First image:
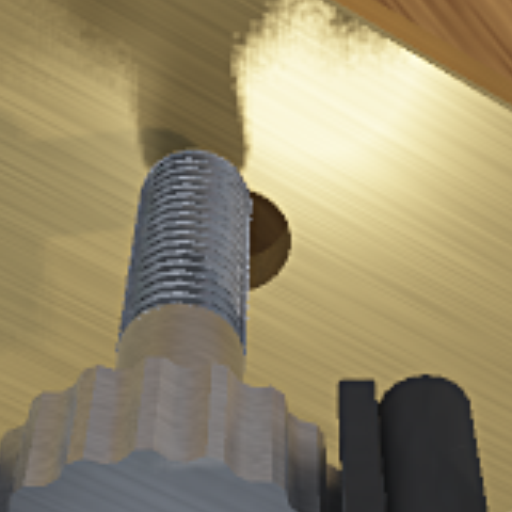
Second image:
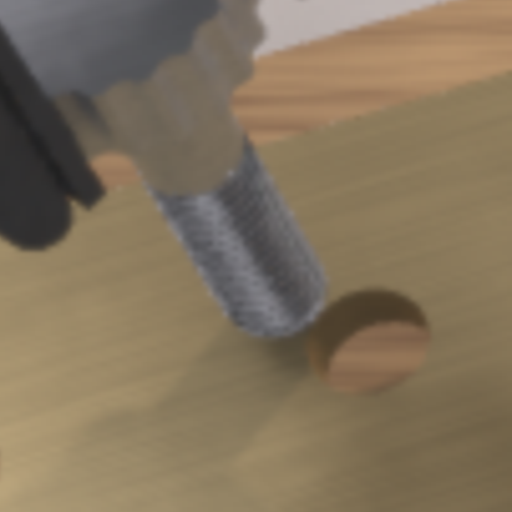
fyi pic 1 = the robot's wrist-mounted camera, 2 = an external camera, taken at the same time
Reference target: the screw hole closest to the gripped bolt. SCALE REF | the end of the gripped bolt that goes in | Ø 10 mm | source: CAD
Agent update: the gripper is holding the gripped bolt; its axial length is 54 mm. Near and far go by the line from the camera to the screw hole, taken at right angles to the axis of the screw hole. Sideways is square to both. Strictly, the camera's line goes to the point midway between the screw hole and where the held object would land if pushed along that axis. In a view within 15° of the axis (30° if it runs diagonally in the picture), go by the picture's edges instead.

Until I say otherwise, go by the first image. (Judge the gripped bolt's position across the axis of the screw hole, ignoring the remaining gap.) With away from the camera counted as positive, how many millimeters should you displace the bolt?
6.9 mm

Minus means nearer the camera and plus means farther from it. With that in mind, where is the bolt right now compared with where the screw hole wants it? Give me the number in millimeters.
-6.9 mm

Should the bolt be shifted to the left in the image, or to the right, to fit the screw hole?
It should be shifted to the right.

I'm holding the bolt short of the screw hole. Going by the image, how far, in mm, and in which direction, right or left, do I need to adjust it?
3.5 mm, right
